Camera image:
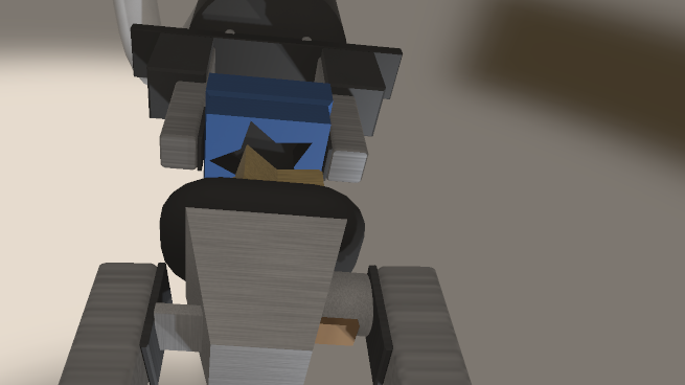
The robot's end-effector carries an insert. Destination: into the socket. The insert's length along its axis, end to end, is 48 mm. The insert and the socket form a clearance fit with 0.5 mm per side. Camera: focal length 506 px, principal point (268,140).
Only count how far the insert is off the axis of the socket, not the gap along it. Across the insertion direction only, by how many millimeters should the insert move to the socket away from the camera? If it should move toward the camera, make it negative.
+17 mm
